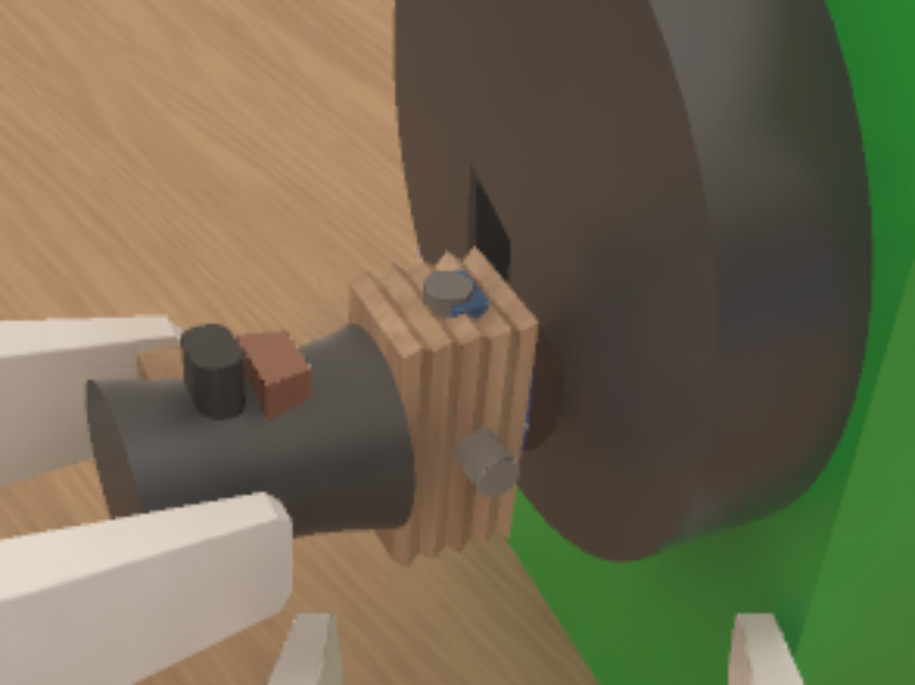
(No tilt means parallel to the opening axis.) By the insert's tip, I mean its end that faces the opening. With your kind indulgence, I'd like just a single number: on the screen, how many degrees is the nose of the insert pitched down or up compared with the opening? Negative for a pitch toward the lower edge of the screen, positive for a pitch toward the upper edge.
-2°

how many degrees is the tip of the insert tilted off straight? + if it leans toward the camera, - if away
-4°

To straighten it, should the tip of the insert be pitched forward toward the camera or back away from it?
The tip should be pitched forward toward the camera.

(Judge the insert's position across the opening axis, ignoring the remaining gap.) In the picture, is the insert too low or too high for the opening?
It's too low in the picture.

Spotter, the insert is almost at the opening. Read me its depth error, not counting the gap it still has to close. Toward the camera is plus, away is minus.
+10.0 mm

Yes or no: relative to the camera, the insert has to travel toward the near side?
No

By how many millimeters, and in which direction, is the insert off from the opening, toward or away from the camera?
10.0 mm toward the camera
